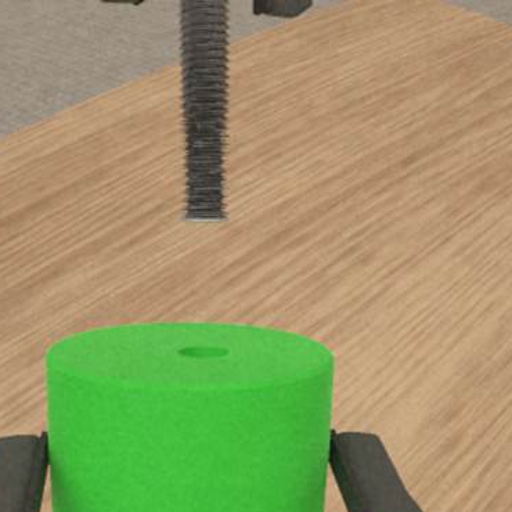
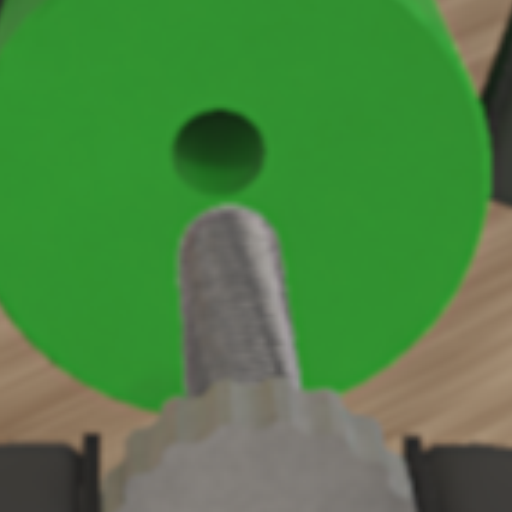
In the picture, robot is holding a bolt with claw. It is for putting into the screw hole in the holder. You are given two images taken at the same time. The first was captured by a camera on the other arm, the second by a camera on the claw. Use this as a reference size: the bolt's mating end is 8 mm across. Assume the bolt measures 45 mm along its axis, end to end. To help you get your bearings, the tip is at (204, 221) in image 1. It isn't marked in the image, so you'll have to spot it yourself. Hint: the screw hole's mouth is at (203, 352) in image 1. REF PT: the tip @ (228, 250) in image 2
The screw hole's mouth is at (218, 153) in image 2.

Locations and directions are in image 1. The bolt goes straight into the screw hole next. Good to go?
Yes. It's lined up and straight, so push it straight in.
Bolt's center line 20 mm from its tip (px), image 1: (204, 91)
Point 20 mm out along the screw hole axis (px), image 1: (204, 225)
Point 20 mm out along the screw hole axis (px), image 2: (228, 247)
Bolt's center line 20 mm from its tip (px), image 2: (241, 369)
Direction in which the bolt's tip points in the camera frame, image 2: [-0.01, -0.44, 0.90]
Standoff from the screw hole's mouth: 21 mm
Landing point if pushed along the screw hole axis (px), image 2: (218, 153)
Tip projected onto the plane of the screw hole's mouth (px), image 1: (203, 352)
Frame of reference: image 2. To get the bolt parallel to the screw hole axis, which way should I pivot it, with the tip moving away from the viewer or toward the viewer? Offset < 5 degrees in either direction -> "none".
none
